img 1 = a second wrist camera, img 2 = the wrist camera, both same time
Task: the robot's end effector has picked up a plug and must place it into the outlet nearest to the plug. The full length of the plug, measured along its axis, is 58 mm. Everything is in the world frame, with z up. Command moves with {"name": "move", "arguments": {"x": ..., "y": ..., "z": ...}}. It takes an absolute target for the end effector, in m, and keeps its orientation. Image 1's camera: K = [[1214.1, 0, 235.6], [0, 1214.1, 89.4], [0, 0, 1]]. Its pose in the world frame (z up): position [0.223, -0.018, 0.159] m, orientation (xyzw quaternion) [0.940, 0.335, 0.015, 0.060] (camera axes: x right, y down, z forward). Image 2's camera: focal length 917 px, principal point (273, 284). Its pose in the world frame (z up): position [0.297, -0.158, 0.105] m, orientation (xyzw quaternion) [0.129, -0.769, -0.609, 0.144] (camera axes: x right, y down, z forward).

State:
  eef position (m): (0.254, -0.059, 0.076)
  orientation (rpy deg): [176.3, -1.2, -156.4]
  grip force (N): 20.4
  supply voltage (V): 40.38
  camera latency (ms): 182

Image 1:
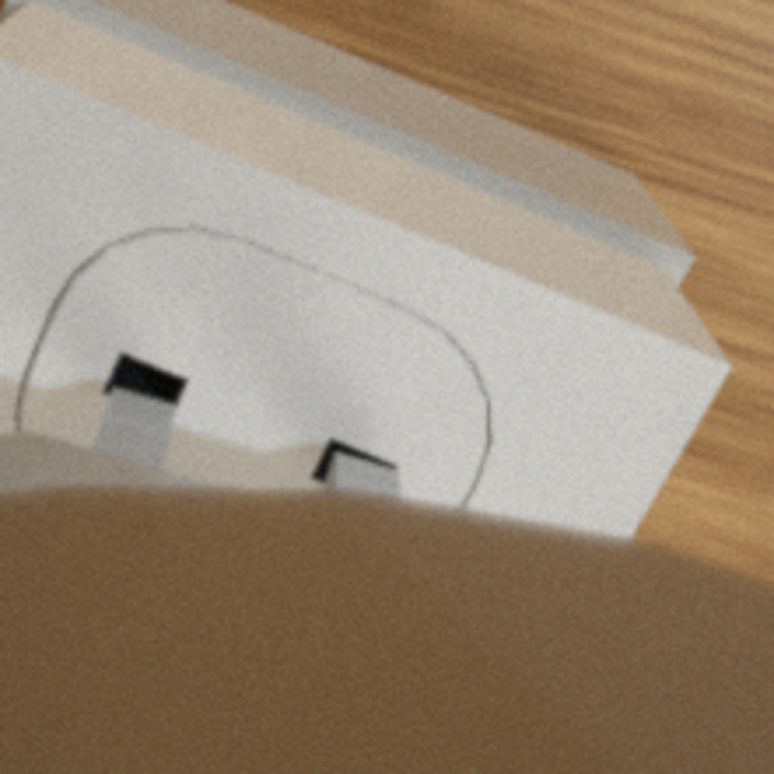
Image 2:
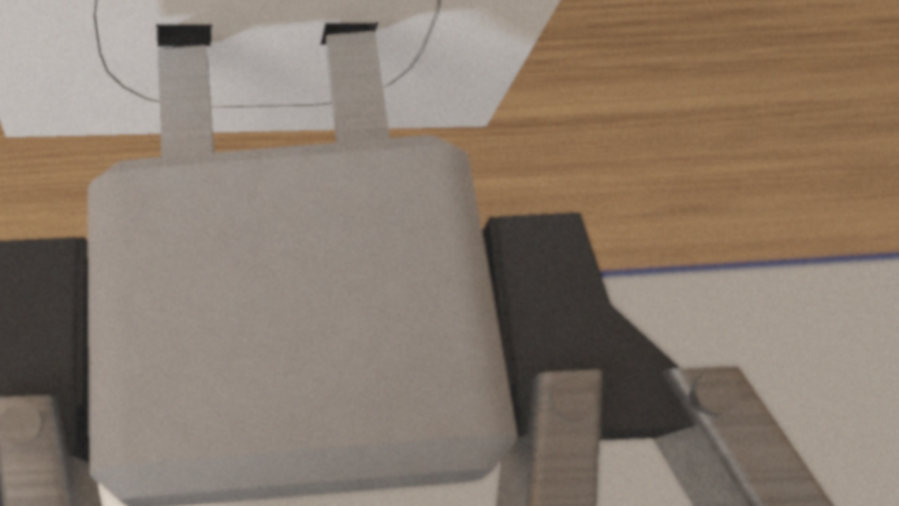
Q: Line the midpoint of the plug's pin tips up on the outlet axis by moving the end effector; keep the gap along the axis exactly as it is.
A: {"name": "move", "arguments": {"x": 0.254, "y": -0.059, "z": 0.076}}
